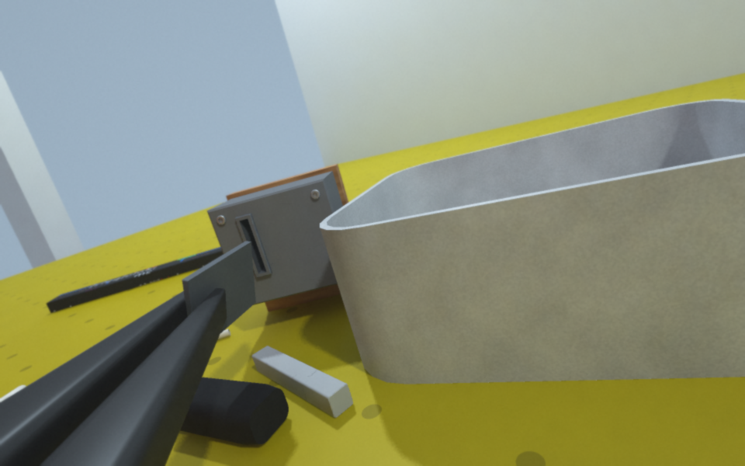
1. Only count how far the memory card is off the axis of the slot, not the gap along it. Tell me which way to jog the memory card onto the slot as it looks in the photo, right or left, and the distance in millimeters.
Left, 11.1 millimeters

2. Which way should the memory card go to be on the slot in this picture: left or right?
left

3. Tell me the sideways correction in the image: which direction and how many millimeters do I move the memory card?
Left, 11.1 mm

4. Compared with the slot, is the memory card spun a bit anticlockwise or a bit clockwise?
clockwise

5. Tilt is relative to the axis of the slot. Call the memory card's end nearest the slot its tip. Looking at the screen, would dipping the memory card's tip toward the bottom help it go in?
Yes

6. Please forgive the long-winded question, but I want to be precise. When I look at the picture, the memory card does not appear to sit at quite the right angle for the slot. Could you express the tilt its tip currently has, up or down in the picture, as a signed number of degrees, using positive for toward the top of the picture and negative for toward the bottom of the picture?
+5°

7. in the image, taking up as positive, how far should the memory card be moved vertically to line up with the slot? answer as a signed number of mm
-1.8 mm

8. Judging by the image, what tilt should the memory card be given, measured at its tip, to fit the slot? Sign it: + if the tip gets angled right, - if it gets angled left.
-15°

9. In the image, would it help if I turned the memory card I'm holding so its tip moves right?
No

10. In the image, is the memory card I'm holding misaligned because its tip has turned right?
Yes
